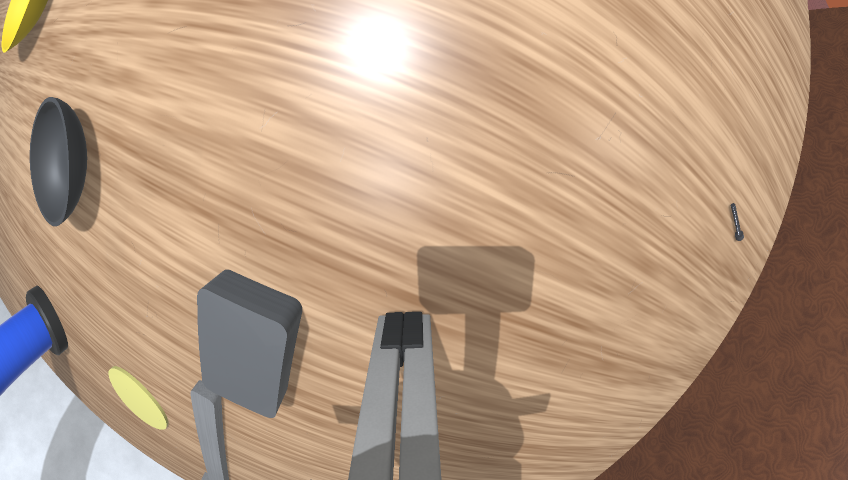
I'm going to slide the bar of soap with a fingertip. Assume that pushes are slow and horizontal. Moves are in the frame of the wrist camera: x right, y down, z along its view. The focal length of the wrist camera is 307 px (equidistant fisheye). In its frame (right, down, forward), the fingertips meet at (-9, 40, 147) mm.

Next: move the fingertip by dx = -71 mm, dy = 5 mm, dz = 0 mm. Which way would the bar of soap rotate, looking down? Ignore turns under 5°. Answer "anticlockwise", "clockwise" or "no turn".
anticlockwise

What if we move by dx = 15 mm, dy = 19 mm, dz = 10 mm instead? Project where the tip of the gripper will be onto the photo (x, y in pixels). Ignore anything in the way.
(434, 350)

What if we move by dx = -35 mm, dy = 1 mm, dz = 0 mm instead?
(335, 321)
